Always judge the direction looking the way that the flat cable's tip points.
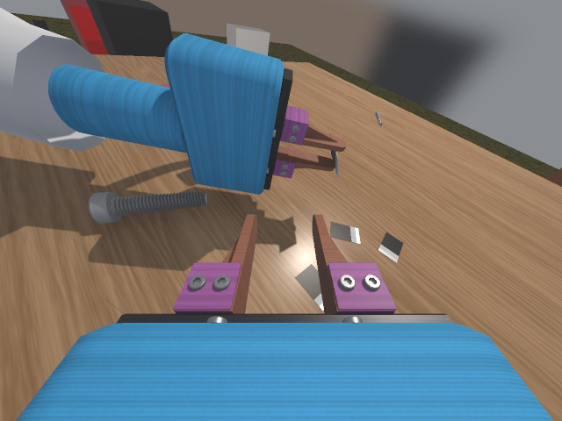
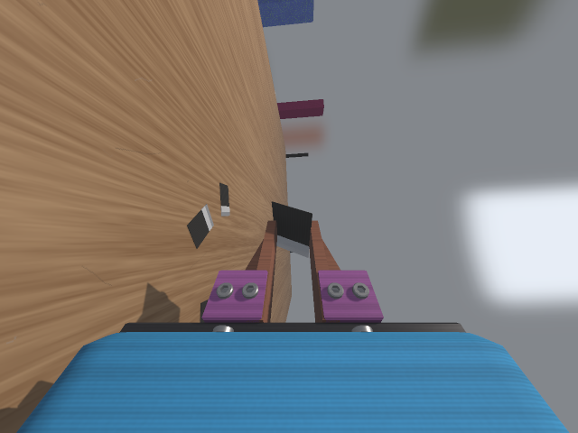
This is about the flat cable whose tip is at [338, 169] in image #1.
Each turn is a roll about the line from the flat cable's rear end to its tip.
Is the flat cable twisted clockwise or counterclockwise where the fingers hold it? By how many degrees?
Clockwise, 25 deg

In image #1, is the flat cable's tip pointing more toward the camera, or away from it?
Toward

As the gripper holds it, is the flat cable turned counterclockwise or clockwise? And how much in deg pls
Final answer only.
Clockwise, 25 deg
